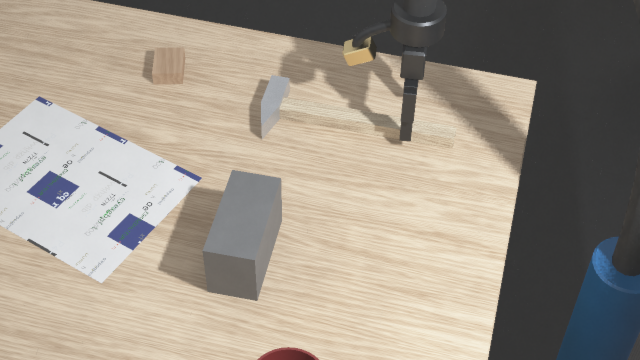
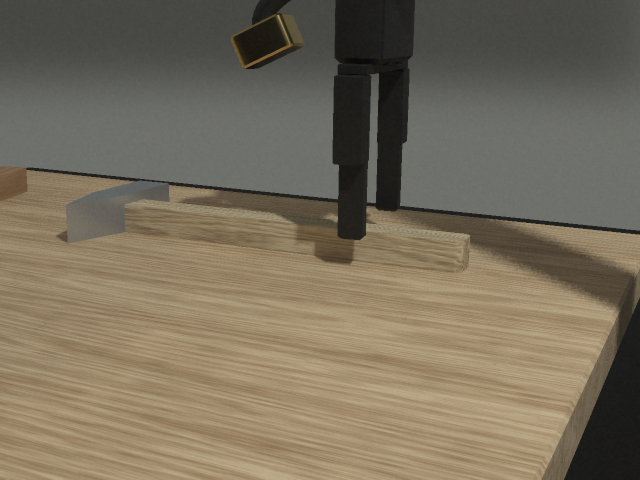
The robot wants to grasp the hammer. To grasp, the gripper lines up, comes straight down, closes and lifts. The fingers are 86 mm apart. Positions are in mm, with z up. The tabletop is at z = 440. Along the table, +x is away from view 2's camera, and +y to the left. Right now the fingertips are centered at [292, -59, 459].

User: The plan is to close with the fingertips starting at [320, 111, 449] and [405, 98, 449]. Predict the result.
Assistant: It's held firmly, and lifts cleanly.
